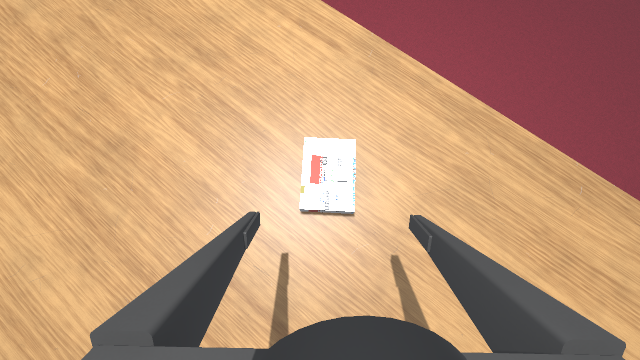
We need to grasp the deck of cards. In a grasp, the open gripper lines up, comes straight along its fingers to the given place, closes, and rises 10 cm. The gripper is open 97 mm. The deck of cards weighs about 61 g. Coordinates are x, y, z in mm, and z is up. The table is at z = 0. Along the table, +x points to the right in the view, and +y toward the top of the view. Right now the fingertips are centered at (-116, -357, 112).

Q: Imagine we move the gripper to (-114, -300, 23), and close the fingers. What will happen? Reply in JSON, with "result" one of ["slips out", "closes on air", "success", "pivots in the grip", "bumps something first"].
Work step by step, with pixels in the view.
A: Open fingertips: (285, 174) and (377, 175)
Their height above the table: 23 mm
Way in: clear.
Between the pads: nothing. They close 5 mm short of it.
Answer: {"result": "closes on air"}

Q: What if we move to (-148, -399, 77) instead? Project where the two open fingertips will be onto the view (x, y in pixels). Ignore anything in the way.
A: (224, 280) and (355, 283)

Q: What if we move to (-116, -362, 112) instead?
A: (259, 226) and (409, 229)

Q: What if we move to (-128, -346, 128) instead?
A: (235, 197) and (397, 200)

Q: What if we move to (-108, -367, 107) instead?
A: (273, 234) and (420, 237)

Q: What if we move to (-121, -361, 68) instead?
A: (266, 229) and (385, 231)

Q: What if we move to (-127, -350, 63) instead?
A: (261, 216) and (375, 219)

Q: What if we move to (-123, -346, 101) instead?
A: (254, 204) and (392, 206)

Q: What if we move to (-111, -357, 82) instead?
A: (275, 223) and (401, 225)
